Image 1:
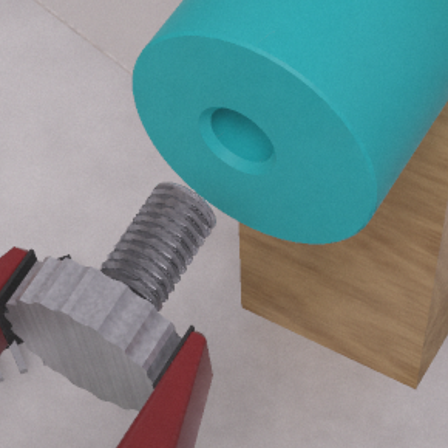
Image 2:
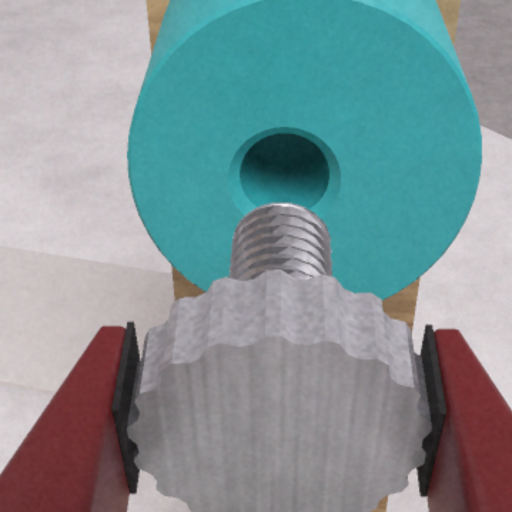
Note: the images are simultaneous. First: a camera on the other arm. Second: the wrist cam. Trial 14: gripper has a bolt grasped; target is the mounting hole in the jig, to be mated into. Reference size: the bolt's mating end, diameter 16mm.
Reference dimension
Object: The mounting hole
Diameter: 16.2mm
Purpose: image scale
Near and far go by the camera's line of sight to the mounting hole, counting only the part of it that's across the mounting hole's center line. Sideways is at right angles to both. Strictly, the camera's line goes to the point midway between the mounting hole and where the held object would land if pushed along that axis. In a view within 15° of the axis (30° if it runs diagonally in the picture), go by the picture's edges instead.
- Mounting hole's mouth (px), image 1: (237, 141)
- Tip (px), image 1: (186, 204)
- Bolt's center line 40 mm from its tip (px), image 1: (89, 350)
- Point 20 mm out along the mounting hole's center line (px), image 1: (191, 203)
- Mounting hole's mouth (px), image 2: (284, 181)
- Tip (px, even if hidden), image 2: (281, 241)
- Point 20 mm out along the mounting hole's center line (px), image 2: (284, 241)
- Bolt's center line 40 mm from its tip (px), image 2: (279, 433)
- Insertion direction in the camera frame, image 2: [0.01, -0.69, 0.73]
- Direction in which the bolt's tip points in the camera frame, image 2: [0.01, -0.75, 0.66]
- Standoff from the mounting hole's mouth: 21.1 mm
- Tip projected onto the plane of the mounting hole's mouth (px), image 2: (281, 177)
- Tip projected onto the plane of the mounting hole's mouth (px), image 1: (235, 138)
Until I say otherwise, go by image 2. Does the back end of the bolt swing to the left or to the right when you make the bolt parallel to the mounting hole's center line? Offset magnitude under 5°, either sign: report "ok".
ok
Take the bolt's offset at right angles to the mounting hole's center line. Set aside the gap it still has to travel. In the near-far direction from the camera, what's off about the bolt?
It's too near the camera.
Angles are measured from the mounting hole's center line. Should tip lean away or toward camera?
away
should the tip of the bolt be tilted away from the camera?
yes
